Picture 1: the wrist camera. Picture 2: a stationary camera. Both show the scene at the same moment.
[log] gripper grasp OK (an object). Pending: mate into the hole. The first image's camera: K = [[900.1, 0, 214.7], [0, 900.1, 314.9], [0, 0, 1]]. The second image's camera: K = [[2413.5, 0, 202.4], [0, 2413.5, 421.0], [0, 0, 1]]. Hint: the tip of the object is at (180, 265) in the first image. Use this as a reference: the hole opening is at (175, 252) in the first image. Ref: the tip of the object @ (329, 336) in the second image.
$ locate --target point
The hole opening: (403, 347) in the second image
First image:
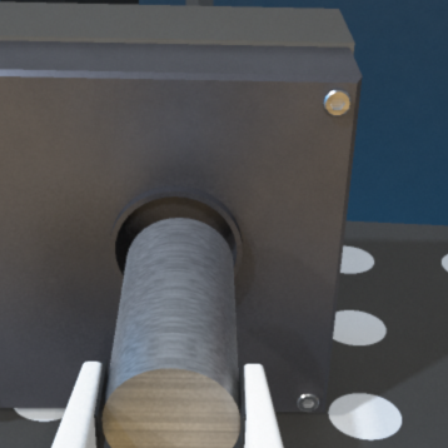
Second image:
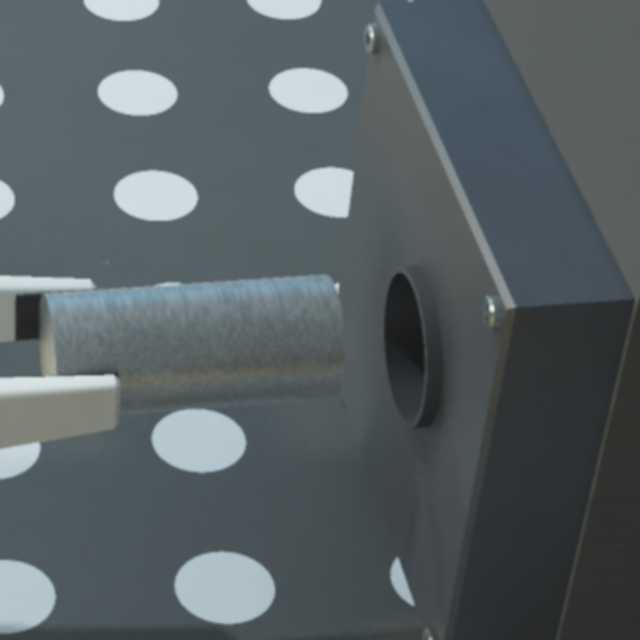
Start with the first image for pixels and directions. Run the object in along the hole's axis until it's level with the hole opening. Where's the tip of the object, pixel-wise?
(181, 232)
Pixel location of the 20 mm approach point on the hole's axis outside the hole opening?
(173, 293)
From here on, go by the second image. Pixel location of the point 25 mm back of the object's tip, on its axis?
(207, 345)
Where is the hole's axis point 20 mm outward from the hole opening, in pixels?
(308, 354)
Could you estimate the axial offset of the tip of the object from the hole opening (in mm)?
16.5 mm
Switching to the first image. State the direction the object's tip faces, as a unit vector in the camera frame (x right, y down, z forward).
[-0.01, -0.54, 0.84]
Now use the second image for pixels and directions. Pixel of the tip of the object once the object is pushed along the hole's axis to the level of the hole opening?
(409, 330)
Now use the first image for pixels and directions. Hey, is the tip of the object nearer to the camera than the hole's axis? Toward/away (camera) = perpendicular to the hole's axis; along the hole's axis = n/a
yes
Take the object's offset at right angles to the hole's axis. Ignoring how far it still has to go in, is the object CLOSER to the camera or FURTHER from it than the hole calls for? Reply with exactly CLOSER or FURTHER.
CLOSER
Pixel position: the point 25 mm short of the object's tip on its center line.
(176, 325)
